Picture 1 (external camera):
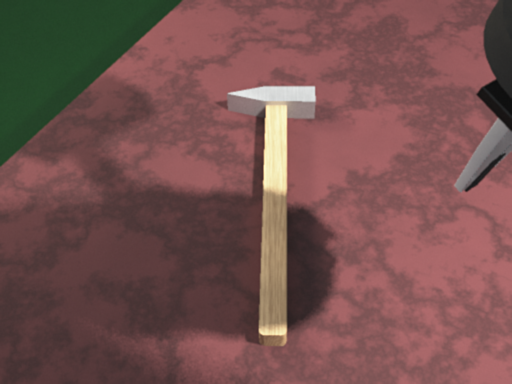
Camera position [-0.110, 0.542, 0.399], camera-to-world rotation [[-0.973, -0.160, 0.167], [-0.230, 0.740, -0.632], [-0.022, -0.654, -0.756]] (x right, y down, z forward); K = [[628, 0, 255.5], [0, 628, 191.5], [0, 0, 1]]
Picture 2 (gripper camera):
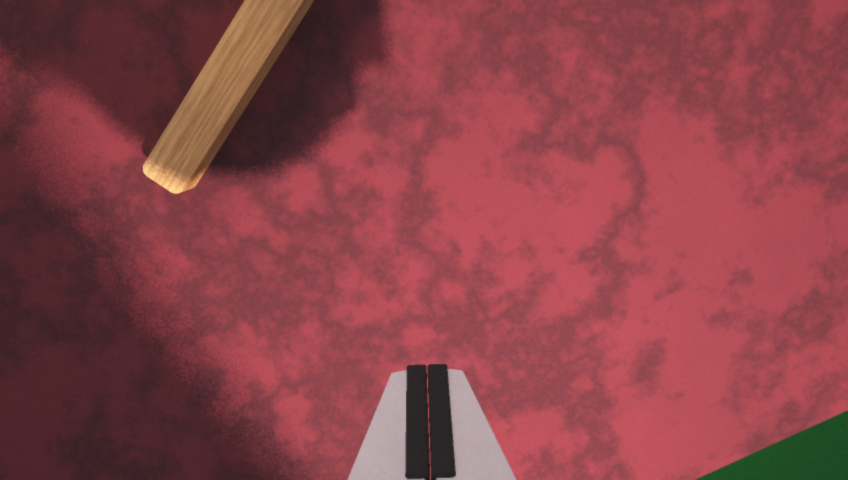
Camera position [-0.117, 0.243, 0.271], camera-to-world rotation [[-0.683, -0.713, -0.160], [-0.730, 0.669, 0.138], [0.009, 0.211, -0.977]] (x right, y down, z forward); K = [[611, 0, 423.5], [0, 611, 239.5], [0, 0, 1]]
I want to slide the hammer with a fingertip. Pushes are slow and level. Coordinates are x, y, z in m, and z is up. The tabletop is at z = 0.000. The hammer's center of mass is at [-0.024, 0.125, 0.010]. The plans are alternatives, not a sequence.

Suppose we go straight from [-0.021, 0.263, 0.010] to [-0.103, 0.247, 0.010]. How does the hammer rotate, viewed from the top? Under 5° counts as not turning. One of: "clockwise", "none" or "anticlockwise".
anticlockwise

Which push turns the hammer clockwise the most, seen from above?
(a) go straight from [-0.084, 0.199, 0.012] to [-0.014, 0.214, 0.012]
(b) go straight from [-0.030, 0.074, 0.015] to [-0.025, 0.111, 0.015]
(a)
